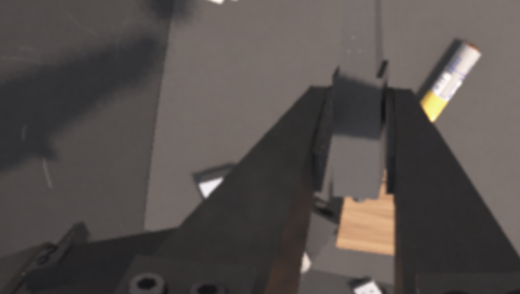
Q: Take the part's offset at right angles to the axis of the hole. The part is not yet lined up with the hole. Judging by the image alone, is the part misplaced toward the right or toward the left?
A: Toward the right

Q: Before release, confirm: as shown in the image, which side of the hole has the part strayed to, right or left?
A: Right

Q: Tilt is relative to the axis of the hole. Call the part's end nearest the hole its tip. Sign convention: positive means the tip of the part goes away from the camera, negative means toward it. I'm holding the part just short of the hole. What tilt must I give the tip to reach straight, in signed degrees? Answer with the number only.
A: -11

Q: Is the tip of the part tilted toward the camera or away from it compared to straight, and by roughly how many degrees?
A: Away from the camera, 11°

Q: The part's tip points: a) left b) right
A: b
